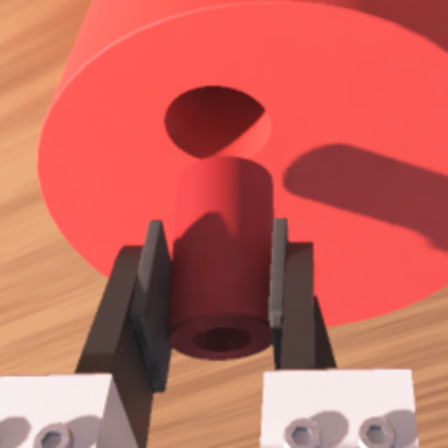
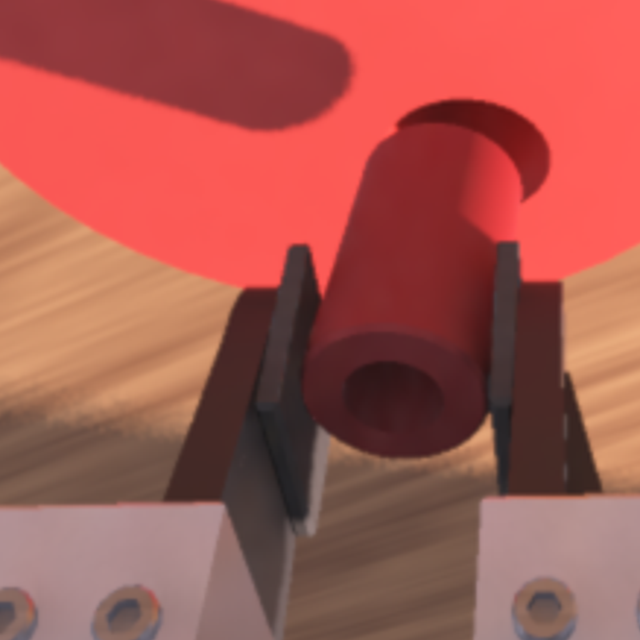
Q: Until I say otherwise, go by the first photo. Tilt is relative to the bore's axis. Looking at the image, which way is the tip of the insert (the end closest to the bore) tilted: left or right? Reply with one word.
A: left
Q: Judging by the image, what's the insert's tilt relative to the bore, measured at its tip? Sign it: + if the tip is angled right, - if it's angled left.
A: -5.2°
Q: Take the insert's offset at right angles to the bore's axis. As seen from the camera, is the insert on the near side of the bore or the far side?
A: far
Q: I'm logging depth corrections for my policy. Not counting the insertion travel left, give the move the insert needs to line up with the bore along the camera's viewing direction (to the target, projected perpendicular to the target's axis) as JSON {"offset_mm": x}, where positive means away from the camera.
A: {"offset_mm": -5}
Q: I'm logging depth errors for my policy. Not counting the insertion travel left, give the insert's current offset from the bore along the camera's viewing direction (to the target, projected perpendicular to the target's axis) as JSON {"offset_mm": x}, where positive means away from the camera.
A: {"offset_mm": 5}
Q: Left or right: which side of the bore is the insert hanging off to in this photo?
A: right
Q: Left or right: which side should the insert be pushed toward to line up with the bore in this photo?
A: left
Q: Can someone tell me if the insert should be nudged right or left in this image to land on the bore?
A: It should be nudged left.
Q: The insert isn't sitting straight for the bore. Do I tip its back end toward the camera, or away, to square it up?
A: Toward
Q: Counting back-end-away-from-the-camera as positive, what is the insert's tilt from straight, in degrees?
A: 7.8 degrees
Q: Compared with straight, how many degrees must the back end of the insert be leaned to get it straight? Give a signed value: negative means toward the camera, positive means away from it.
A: -7.8°
